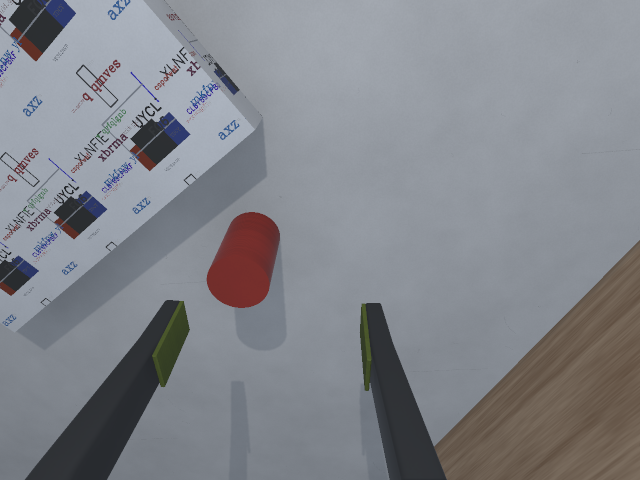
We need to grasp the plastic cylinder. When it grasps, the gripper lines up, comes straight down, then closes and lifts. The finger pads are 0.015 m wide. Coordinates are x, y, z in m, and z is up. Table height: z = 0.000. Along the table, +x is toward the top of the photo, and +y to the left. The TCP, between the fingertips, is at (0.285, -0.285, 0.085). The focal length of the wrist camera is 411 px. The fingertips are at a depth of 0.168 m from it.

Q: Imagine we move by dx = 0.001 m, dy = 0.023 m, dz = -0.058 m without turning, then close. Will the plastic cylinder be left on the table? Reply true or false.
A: false
